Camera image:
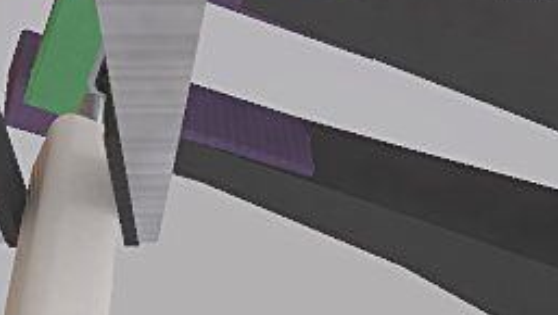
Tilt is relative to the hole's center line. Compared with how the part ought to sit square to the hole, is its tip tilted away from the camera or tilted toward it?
Toward it
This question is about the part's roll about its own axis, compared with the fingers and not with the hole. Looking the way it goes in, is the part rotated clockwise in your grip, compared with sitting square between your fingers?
Yes
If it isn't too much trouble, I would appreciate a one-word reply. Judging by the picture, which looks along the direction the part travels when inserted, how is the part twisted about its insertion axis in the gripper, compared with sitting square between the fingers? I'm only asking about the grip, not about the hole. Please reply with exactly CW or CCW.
CW
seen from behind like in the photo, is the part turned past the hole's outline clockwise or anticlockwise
clockwise
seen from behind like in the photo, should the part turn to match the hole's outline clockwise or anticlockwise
anticlockwise
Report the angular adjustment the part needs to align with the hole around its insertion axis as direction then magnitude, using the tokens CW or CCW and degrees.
CCW 3
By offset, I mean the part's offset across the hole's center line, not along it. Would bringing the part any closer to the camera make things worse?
No
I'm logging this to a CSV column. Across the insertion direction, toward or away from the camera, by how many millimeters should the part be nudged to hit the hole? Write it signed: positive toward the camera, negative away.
1.1
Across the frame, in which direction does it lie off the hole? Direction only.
left
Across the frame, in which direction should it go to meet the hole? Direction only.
right
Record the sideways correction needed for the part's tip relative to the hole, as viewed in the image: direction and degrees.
Right, 2°
